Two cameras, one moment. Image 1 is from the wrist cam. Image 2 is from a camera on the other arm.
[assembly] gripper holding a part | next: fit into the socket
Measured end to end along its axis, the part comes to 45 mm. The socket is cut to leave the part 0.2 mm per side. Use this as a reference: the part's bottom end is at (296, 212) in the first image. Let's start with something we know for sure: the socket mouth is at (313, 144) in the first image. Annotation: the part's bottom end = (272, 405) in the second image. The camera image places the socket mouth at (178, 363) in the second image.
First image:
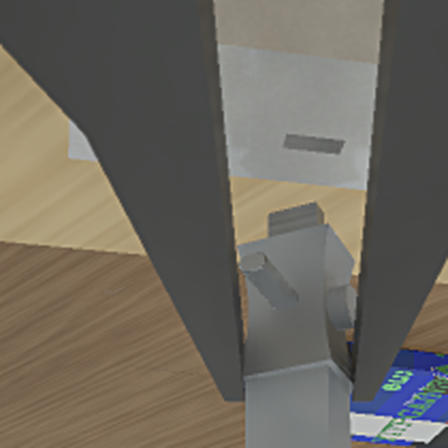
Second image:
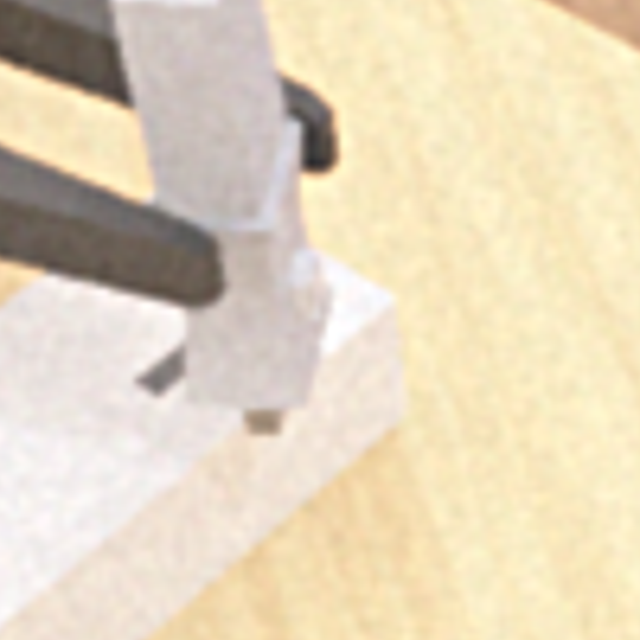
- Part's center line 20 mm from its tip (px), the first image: (297, 348)
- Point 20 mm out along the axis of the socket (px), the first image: (314, 289)
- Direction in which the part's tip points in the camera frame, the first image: [-0.01, -0.93, 0.38]
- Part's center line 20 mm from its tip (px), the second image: (234, 220)
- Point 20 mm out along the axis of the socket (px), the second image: (144, 187)
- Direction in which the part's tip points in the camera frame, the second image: [0.07, 0.71, 0.70]
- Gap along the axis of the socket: 3 mm
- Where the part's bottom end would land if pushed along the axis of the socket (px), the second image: (276, 428)
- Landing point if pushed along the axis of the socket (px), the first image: (296, 193)
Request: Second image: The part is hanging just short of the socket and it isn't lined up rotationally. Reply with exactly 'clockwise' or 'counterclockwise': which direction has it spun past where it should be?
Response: counterclockwise
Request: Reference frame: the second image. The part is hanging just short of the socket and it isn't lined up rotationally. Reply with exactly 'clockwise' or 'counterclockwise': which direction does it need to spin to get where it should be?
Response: clockwise
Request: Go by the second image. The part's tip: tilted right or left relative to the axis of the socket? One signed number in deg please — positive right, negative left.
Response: +2
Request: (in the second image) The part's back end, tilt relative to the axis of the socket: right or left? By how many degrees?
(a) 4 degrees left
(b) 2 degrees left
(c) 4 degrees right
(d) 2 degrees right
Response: b
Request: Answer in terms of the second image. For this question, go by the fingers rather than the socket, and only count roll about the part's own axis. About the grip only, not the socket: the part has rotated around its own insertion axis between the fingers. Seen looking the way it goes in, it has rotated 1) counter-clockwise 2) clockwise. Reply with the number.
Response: 1
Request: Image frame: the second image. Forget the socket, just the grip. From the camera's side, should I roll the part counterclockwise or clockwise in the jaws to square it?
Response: clockwise
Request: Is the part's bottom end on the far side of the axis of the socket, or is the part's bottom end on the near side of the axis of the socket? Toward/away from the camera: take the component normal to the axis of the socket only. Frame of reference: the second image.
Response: Near side
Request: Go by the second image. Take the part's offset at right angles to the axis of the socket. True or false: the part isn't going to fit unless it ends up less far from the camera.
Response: False
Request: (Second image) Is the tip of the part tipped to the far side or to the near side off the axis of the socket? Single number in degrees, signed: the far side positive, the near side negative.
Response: -2
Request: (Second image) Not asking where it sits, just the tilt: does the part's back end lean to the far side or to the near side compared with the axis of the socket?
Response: Far side
